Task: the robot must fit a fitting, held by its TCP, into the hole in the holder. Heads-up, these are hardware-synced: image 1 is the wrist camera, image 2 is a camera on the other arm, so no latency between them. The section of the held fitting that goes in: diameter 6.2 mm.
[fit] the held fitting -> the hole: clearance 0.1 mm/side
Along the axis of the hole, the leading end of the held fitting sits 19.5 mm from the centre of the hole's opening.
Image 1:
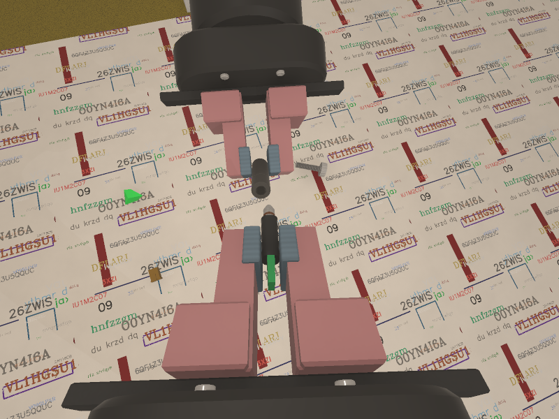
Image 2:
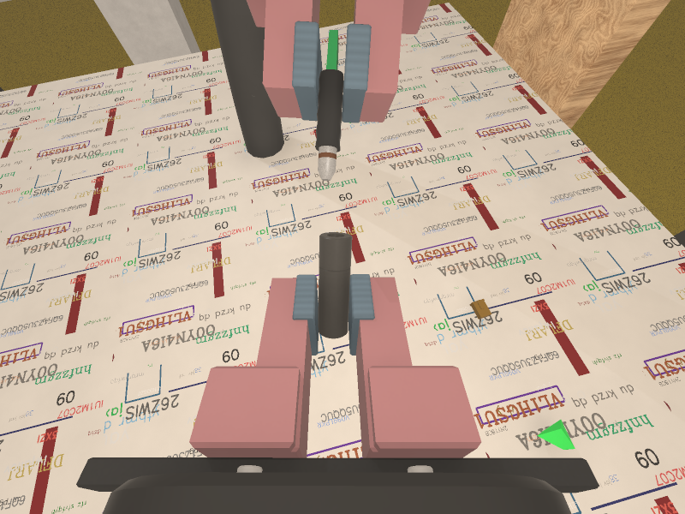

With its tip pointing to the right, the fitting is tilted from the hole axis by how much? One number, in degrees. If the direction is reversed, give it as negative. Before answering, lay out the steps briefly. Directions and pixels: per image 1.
Tip at (268, 206)
30 mm back along its center line: (270, 251)
If it were straight, that would be at (271, 242)
The difference has a component of 2.0 px to the left
At about 2.19 px/mm, that's 2.0 / 2.19 = 0.9 mm
Its rear end leans asin(0.9 / 30) = 2° that way, so its tip points to the right
Answer: 2
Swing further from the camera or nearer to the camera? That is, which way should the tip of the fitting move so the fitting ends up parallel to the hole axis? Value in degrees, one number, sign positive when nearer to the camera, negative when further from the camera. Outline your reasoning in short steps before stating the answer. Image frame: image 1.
If it were straight, the fitting would be seen about 33° from end-on
It's seen about 45° from end-on
Its rear end leans 45 - 33 = 12° further from the camera, so its tip points nearer to the camera
Answer: -12
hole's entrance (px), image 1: (260, 190)
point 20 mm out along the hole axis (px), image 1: (261, 208)
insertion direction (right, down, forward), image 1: [-0.05, -0.55, 0.83]
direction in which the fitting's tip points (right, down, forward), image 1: [-0.02, -0.71, 0.71]
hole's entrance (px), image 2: (335, 235)
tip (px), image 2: (326, 179)
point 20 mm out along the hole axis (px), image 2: (337, 178)
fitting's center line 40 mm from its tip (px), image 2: (332, 59)
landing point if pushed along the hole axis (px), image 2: (324, 235)
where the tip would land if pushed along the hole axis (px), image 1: (267, 189)
